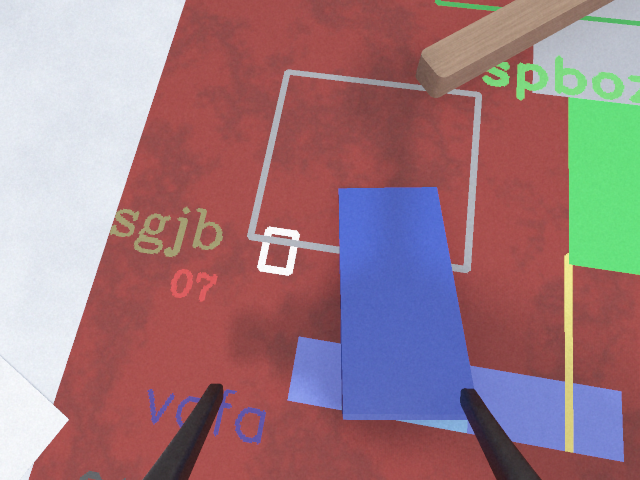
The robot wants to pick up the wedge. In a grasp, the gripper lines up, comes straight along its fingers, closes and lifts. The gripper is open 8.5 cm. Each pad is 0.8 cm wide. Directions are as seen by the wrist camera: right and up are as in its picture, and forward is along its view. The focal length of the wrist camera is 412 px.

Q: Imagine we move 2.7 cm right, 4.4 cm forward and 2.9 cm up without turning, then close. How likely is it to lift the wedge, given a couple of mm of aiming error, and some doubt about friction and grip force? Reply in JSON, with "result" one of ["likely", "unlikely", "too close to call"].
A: {"result": "likely"}

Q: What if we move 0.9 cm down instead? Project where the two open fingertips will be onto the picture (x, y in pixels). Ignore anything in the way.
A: [223, 417] and [460, 422]

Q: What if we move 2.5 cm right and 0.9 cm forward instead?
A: [293, 383] and [518, 387]

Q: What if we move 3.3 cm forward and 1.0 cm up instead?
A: [240, 342] and [434, 345]

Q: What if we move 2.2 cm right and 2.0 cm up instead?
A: [284, 337] and [523, 341]
